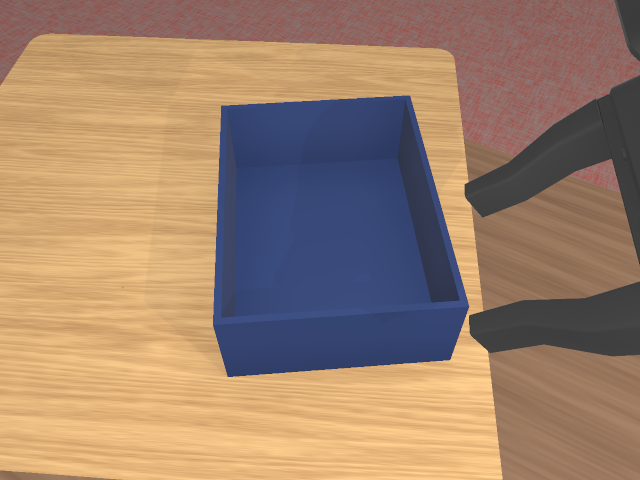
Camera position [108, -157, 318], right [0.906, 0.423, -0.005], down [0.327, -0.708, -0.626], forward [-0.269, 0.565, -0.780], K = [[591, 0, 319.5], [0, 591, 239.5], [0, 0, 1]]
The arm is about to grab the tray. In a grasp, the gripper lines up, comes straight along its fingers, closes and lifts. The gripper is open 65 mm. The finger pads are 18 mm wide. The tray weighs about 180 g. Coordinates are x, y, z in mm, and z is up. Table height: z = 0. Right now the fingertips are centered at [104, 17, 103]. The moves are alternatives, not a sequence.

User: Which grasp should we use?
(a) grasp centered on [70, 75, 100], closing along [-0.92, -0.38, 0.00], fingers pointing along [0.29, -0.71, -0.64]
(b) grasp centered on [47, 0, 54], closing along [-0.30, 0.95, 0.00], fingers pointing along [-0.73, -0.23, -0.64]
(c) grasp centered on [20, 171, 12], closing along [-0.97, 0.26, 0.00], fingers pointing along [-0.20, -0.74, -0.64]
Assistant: (b)

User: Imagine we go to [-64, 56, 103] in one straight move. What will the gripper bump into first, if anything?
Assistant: Nothing

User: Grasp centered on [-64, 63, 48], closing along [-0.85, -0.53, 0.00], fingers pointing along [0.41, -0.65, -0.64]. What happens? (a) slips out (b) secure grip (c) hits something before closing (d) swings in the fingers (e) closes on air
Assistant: b
